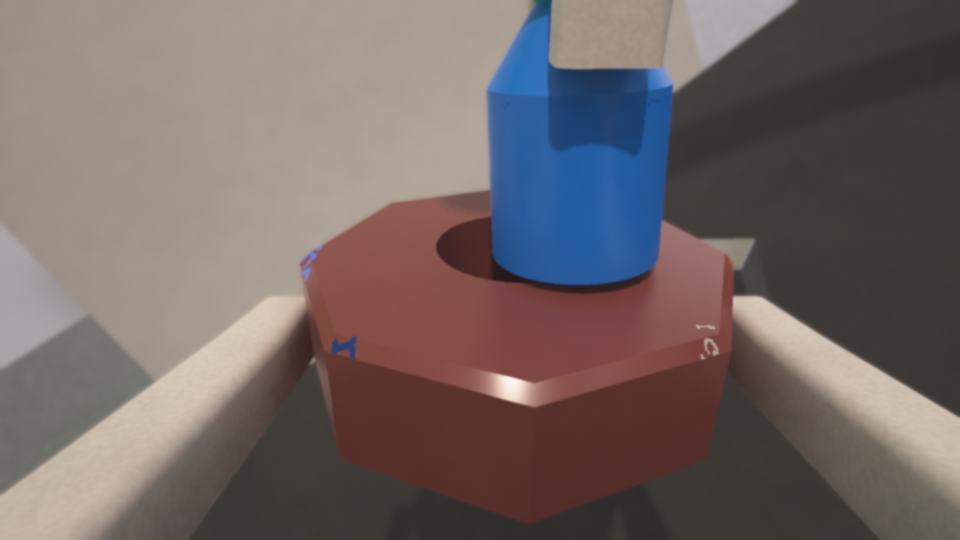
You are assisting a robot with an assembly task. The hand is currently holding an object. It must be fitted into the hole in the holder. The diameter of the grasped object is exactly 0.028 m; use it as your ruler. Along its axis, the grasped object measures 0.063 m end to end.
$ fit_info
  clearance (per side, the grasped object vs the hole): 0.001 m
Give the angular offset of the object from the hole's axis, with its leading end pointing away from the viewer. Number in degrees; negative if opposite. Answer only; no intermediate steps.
-3

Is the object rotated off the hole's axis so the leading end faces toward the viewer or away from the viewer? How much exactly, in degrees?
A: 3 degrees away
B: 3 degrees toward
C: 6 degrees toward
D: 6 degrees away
B

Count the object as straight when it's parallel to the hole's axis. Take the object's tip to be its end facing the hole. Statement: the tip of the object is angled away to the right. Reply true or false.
true

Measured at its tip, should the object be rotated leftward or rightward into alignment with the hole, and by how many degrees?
Leftward, 3°

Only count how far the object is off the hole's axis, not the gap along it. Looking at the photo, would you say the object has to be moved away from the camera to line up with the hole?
Yes

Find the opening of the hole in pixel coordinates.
[518, 244]

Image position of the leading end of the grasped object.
[573, 252]

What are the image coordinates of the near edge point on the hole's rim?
[512, 282]

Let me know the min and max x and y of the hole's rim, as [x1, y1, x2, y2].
[436, 215, 601, 282]

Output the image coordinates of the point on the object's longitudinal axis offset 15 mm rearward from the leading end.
[575, 166]

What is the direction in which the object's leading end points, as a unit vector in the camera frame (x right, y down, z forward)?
[0.04, 0.92, 0.39]

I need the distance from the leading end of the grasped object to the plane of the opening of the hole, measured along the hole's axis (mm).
1.1

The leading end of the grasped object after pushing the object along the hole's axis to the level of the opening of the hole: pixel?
[573, 258]

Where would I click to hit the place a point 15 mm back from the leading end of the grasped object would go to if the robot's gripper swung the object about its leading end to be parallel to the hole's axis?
[580, 167]
